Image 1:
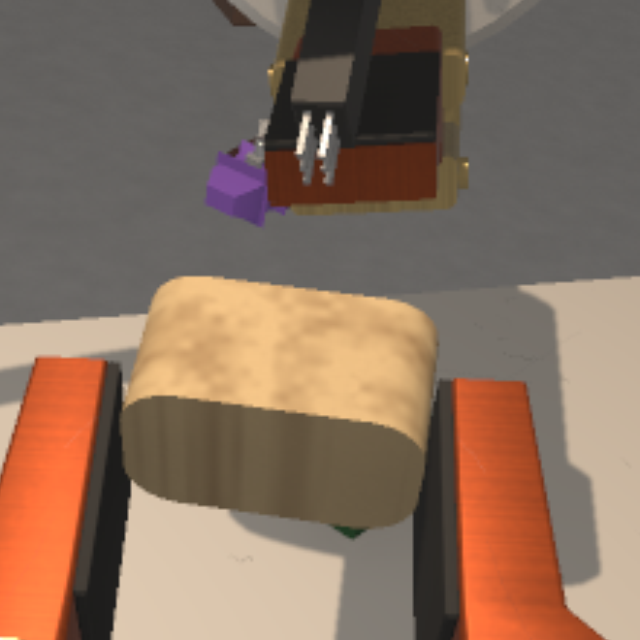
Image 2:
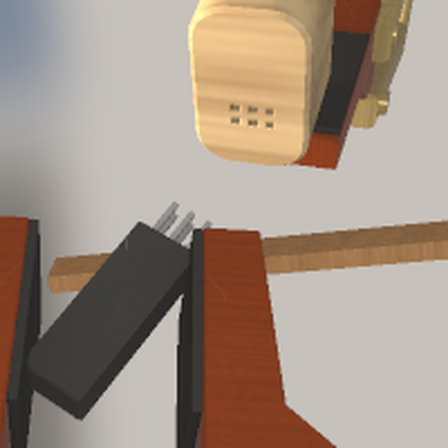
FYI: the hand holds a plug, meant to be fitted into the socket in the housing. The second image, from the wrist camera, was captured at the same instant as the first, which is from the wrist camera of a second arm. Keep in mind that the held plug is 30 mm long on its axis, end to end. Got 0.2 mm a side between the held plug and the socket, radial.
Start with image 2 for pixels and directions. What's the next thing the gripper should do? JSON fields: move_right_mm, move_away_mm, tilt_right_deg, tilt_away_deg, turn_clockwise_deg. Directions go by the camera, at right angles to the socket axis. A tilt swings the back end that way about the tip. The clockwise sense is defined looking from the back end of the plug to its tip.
{"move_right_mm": 3.1, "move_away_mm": 4.7, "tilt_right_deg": 17, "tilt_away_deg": -6, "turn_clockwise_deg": -9}
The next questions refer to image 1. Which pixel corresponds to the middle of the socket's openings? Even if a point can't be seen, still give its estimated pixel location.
(333, 349)
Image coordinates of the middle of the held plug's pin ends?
(314, 170)
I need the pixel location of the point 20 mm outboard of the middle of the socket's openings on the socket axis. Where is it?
(356, 215)
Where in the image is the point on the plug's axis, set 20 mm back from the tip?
(343, 18)
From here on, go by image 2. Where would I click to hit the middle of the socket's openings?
(252, 117)
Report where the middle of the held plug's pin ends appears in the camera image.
(192, 219)
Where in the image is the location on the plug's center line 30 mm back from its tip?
(51, 391)
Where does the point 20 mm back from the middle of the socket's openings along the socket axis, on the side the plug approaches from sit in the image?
(216, 222)
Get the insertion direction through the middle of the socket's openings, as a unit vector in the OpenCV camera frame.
[0.34, -0.81, 0.48]
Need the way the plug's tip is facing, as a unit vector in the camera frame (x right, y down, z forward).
[0.60, -0.72, 0.34]
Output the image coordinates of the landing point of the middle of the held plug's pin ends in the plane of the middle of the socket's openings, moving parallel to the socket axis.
(239, 87)
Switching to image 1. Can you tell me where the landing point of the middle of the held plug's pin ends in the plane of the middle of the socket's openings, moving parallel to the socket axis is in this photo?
(282, 331)
